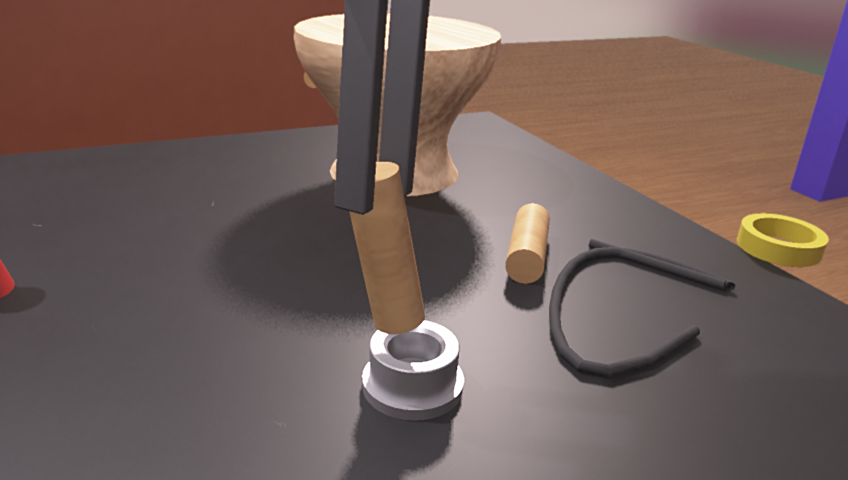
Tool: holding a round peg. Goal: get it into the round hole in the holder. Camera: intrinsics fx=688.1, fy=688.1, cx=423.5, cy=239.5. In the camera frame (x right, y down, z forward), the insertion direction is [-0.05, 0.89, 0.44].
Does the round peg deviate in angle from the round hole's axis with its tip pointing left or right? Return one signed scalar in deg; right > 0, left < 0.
11.3
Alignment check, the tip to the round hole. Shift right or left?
right
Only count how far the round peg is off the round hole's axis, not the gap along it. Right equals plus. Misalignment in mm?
-5 mm
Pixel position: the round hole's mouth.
(414, 344)
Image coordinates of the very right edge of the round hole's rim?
(442, 345)
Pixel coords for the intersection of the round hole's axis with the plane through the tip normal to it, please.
(415, 319)
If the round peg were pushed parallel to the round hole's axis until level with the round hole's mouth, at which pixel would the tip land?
(398, 343)
